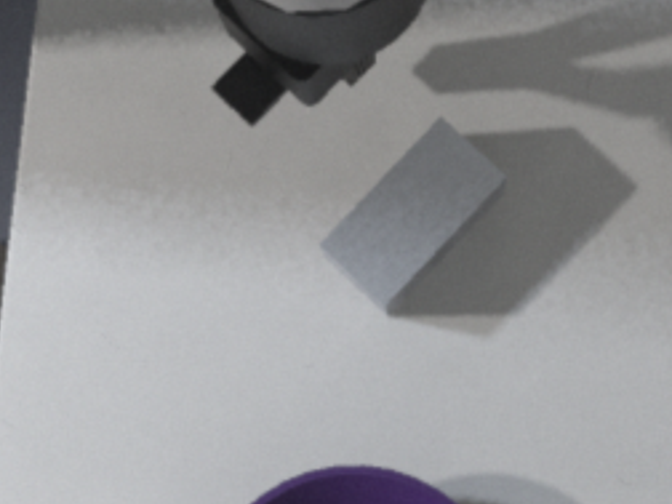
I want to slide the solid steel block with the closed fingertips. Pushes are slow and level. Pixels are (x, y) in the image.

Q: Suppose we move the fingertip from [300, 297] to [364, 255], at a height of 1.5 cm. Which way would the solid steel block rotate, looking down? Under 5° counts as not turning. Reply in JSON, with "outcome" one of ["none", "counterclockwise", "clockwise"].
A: {"outcome": "none"}
